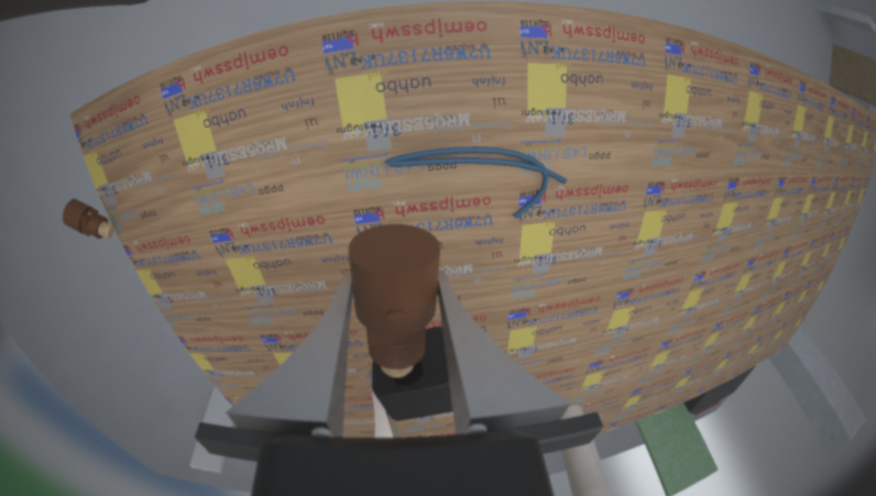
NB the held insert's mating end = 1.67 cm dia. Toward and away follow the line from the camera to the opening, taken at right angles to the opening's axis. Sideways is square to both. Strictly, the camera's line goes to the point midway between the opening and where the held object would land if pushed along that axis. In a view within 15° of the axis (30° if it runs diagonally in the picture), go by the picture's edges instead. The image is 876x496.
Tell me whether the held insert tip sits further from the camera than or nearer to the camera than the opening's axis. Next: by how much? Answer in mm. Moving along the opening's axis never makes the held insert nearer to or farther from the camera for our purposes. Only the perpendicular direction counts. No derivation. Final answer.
2.2 mm further
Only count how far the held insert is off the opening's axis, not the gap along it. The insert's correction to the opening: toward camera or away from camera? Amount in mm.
Toward camera, 2.2 mm.
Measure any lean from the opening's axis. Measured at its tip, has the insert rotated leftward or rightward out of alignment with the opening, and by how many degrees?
Leftward, 15°
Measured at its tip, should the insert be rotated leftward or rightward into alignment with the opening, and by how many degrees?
Rightward, 15°
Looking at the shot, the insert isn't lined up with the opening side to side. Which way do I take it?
Right
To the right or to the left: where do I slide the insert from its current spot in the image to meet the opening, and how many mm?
To the right, 3.5 mm
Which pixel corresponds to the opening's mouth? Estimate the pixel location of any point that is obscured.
(407, 371)
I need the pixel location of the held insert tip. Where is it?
(396, 366)
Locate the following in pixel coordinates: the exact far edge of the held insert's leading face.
(392, 356)
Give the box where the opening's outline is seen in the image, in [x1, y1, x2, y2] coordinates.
[391, 358, 423, 385]
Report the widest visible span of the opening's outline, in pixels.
33
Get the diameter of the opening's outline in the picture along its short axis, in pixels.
26
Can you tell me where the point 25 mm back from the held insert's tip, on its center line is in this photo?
(396, 333)
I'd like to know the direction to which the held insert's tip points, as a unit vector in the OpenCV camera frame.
[-0.01, 0.85, 0.53]
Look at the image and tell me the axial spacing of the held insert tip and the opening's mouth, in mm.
4.9
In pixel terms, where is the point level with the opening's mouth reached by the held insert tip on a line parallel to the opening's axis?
(399, 371)
